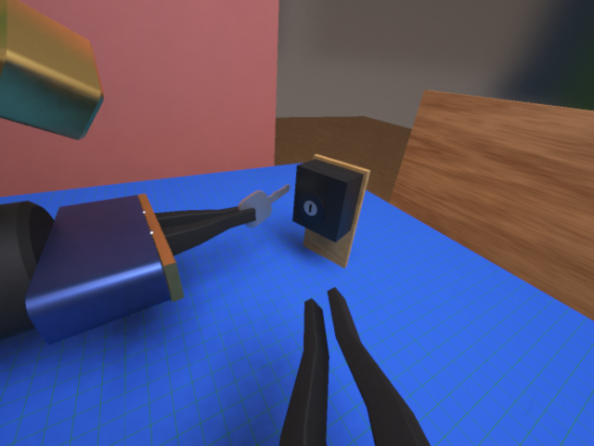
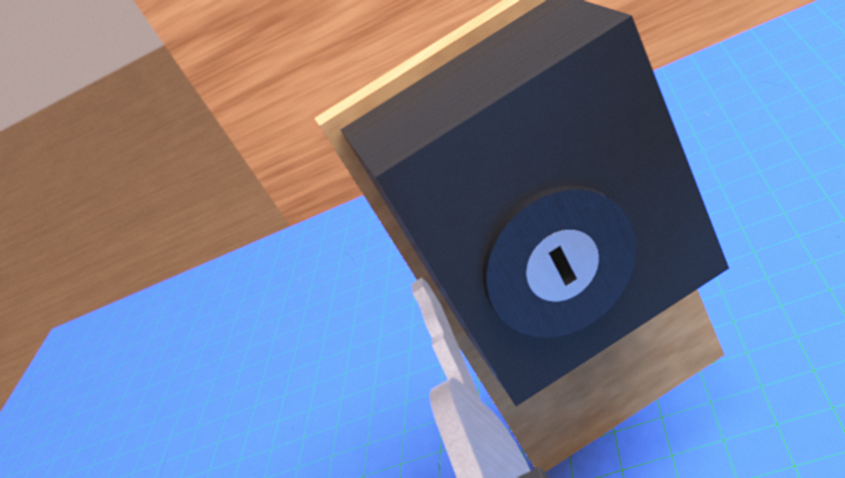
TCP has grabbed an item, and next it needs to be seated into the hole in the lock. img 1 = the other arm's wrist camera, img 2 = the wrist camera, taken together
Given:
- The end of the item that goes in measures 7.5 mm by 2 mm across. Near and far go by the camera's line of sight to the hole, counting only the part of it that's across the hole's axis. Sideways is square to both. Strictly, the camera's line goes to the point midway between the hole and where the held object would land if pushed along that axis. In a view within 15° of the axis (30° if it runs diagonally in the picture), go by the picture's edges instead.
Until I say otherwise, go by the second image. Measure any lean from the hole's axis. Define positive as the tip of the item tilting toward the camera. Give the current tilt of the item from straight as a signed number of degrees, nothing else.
18.1
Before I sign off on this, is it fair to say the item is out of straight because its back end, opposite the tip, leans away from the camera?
Yes
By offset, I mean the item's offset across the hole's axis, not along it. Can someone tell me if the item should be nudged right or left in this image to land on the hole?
It should be nudged right.
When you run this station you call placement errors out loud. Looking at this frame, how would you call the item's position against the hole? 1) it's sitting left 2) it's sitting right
1
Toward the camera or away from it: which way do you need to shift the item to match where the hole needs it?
Away
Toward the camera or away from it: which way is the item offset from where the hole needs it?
Toward
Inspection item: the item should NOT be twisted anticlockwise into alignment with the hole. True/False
True
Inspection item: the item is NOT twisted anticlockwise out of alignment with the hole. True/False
False
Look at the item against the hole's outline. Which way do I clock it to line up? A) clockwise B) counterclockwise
A
